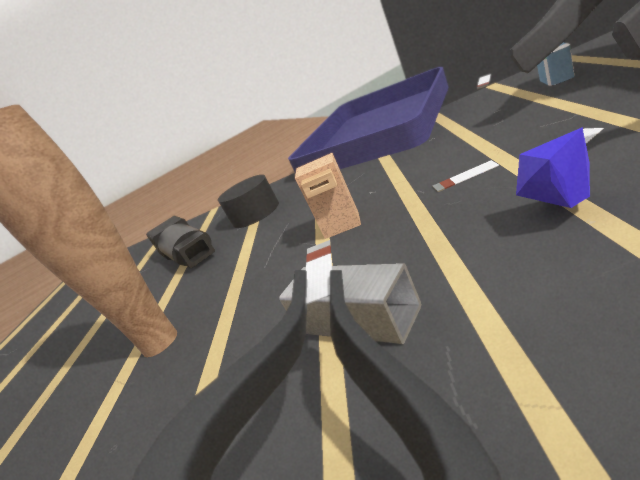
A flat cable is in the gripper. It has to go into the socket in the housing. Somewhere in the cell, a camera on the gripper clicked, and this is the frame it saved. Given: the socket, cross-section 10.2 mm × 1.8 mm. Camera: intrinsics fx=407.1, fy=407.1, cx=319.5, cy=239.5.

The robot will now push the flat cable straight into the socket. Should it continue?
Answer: Yes. It's lined up and straight, so slide it straight in.

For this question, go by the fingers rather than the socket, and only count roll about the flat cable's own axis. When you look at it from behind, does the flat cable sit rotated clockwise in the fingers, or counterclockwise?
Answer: counterclockwise

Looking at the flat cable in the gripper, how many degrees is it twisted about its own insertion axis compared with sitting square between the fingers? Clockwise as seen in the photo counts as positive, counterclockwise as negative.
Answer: -24°
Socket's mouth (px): [319, 185]
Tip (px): [318, 245]
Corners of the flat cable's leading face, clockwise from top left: [307, 248], [329, 239], [330, 241], [308, 250]
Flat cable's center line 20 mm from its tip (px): [318, 274]
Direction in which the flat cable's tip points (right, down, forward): [0.01, -0.46, 0.89]
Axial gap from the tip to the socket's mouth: 65 mm
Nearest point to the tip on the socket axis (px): [318, 244]
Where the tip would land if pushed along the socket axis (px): [319, 185]
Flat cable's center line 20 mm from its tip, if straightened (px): [318, 273]
